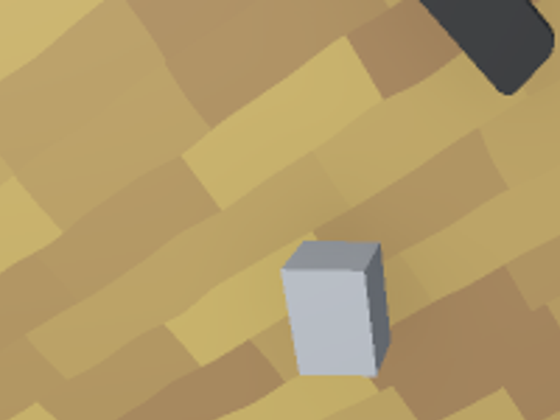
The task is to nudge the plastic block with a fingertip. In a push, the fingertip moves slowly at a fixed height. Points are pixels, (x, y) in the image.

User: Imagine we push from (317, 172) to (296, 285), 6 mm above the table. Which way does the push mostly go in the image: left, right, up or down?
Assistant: down

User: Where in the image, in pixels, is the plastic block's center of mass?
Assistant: (340, 308)

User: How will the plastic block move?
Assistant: It slides, and turns counterclockwise by about 30° (seen from above).
